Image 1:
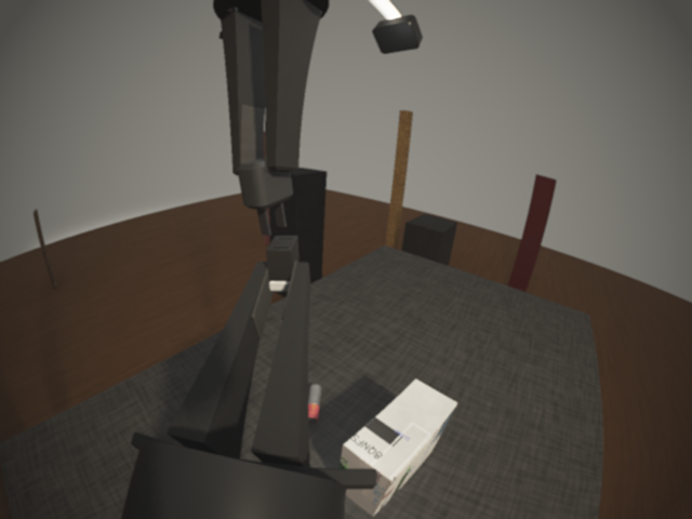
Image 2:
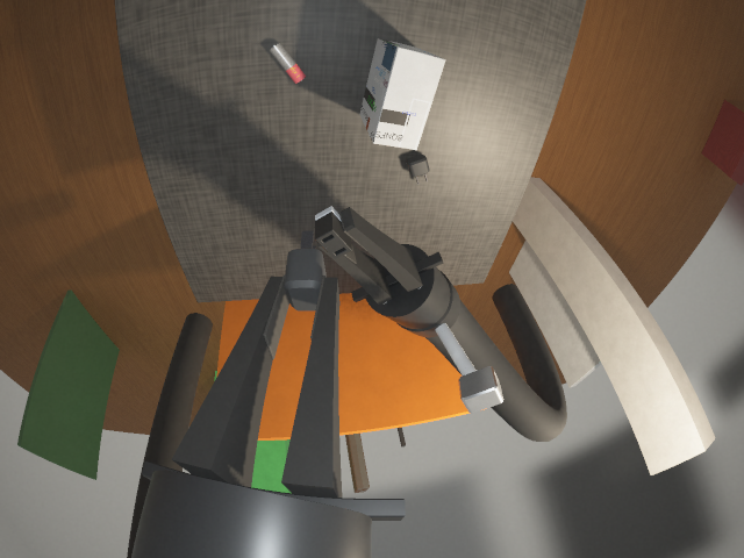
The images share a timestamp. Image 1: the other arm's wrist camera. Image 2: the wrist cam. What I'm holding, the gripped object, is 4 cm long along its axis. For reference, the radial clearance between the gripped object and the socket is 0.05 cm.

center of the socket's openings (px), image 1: (282, 242)
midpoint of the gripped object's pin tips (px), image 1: (274, 230)
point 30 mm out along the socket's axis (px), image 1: (279, 184)
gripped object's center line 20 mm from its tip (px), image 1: (268, 196)
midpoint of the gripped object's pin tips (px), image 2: (309, 239)
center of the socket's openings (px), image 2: (333, 245)
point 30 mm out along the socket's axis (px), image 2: (336, 285)
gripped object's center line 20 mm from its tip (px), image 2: (307, 267)
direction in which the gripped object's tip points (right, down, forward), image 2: [-0.06, -0.81, 0.58]
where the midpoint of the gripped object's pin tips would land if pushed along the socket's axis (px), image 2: (309, 237)
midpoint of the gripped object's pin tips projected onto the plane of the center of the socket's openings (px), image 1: (274, 233)
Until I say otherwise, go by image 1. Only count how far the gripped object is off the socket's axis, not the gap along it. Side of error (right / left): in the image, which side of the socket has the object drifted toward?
Left
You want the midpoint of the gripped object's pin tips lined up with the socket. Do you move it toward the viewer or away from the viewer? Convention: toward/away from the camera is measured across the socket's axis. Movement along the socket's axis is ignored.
toward
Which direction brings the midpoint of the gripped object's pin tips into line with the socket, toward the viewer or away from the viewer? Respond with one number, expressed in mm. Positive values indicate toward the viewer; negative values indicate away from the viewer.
15.1
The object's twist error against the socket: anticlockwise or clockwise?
The twist error is clockwise.
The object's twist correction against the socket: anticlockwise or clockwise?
The twist correction is anticlockwise.
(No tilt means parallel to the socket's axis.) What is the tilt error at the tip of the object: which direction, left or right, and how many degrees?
Right, 6°
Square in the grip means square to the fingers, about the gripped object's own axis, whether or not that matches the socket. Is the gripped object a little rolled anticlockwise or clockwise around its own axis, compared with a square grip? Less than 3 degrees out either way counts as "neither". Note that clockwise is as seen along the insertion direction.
neither
